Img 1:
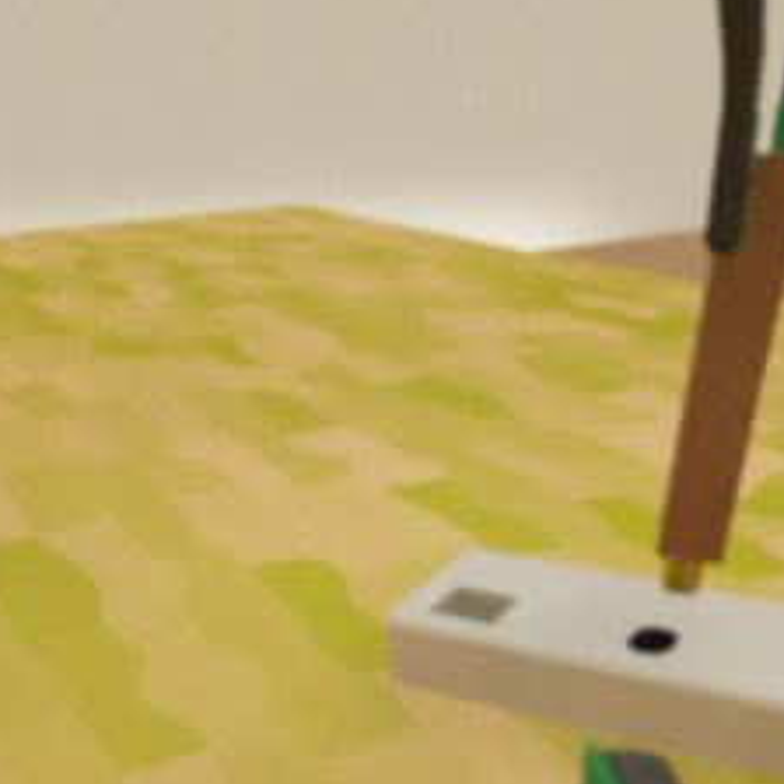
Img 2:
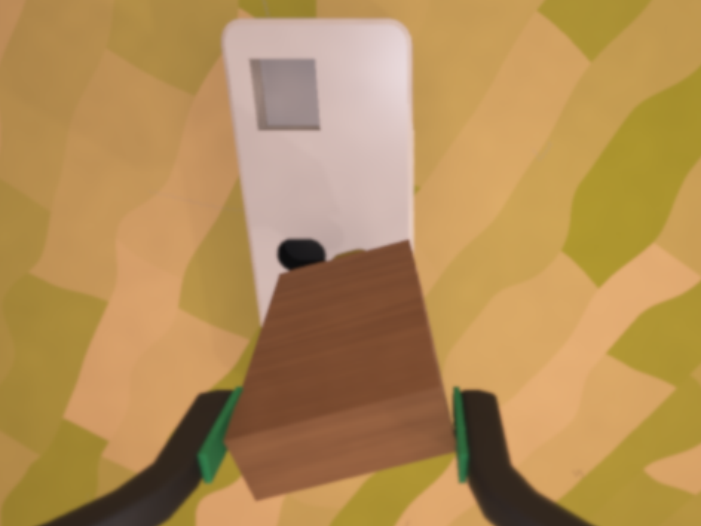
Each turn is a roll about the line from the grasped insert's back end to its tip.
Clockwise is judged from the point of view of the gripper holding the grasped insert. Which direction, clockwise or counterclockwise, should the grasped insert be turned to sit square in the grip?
clockwise
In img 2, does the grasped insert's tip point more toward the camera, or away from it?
away
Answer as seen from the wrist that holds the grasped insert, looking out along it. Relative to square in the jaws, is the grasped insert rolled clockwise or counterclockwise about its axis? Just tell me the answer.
counterclockwise
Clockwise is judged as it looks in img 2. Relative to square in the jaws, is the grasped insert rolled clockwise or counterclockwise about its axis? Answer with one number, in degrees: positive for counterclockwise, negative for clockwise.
14
